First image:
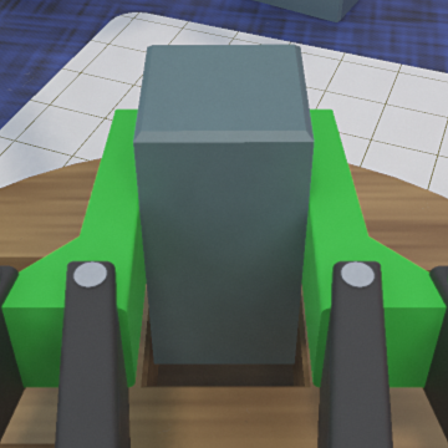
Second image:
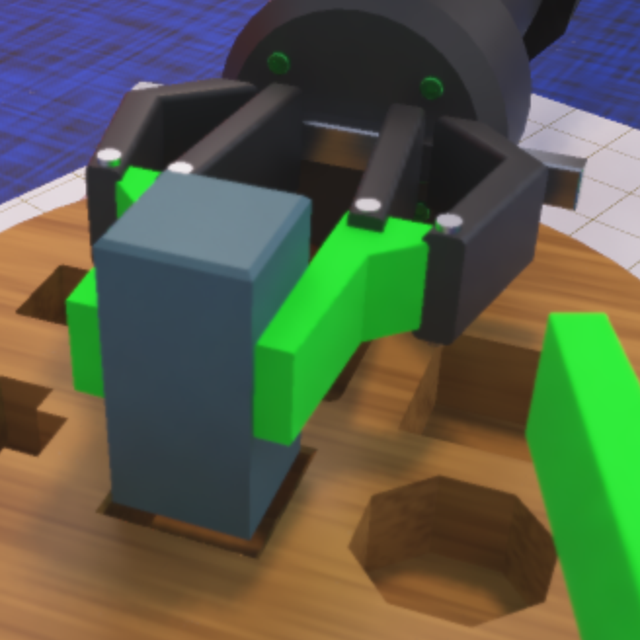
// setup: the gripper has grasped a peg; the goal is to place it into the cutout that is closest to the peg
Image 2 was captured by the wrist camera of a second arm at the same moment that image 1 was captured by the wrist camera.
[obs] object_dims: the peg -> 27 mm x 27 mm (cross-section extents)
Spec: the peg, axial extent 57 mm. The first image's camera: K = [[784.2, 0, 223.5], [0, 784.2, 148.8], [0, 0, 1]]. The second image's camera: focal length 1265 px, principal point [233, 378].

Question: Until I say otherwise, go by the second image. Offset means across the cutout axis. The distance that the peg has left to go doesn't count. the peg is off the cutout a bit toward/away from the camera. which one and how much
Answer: toward, 1.0 mm
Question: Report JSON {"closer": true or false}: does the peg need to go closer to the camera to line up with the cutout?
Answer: {"closer": false}
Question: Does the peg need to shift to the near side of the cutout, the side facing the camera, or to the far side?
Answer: far
